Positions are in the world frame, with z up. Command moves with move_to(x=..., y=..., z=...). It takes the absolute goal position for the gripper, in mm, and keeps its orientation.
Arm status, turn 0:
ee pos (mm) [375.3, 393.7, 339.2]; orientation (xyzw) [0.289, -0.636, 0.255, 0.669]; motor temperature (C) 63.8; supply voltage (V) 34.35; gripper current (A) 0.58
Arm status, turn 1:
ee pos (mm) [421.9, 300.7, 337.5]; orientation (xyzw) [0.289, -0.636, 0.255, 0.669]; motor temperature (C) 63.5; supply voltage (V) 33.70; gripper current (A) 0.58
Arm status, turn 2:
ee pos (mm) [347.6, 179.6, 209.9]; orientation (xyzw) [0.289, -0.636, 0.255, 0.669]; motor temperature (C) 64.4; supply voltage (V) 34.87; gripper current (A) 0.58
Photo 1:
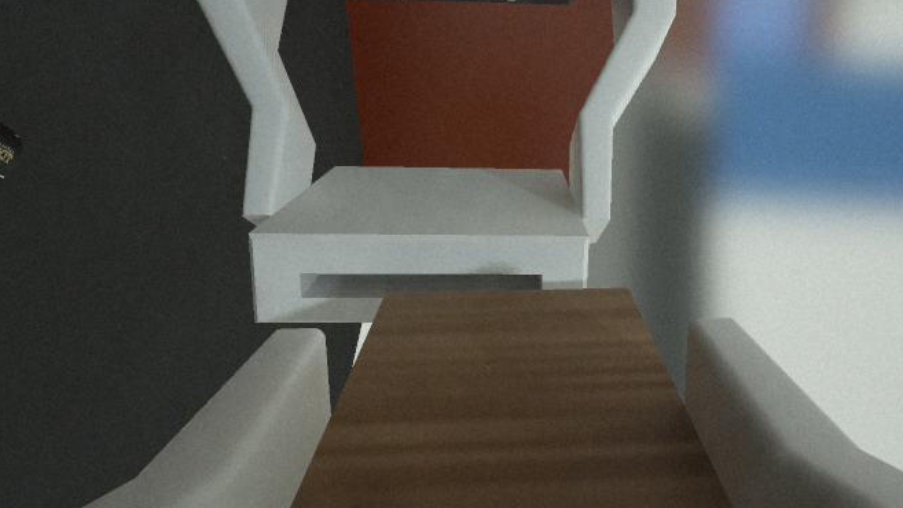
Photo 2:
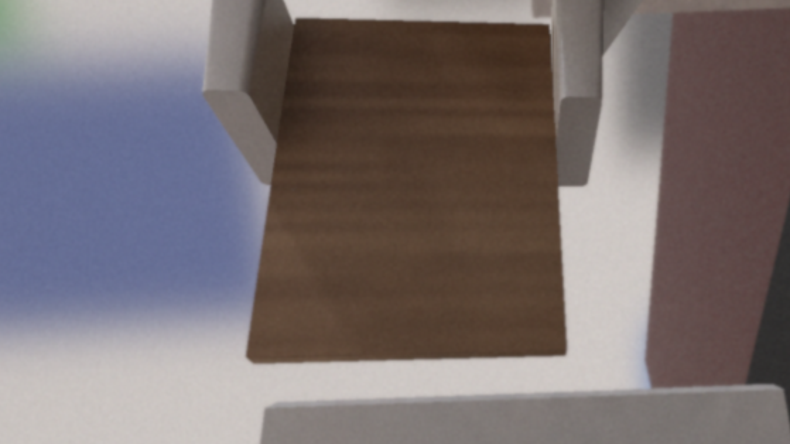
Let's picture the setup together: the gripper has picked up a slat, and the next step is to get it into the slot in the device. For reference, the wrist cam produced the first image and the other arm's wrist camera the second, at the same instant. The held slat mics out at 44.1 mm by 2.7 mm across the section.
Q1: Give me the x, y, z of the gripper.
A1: [347.6, 179.6, 209.9]
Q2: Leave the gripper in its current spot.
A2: move_to(x=347.6, y=179.6, z=209.9)
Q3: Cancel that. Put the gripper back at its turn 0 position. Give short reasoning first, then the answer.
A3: Now at [347.6, 179.6, 209.9]
Move by [27.7, 214.1, 129.3]
x: 347.6 + 27.7 = 375.3
y: 179.6 + 214.1 = 393.7
z: 209.9 + 129.3 = 339.2
Answer: move_to(x=375.3, y=393.7, z=339.2)
